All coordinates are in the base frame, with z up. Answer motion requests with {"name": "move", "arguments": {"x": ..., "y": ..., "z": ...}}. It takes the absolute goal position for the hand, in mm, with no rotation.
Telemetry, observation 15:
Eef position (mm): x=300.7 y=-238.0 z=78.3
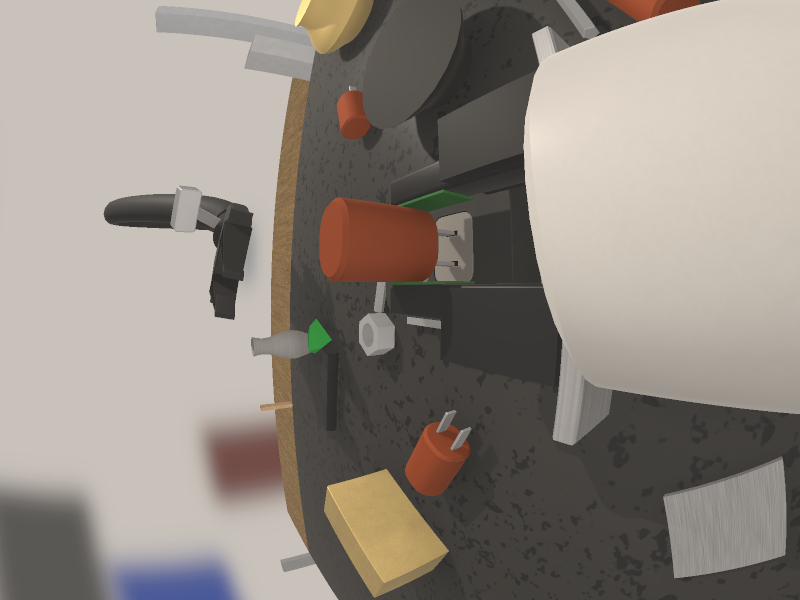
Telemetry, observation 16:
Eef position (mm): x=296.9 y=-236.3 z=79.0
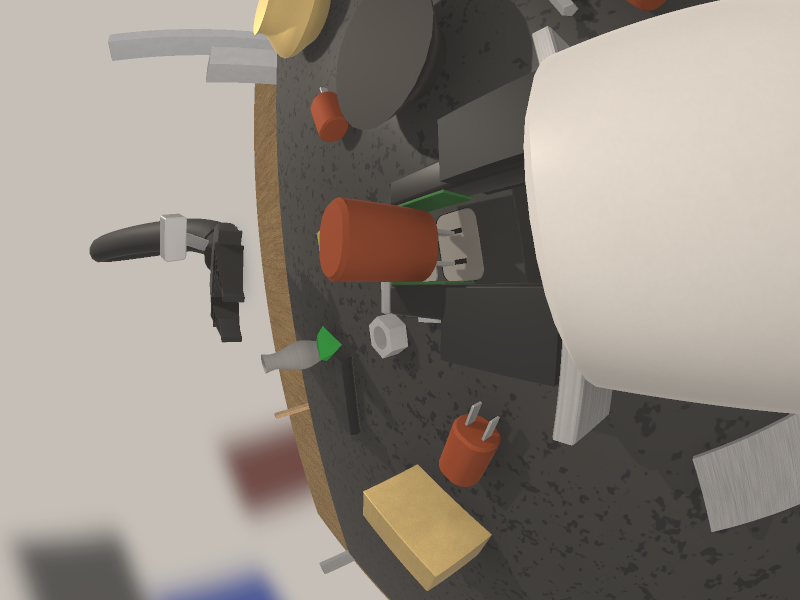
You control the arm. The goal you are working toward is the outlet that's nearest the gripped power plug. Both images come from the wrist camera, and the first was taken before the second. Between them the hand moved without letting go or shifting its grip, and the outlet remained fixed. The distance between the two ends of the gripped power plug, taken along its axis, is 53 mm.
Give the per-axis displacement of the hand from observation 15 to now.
x=-3.8 y=1.7 z=0.7
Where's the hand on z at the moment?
79.0 mm
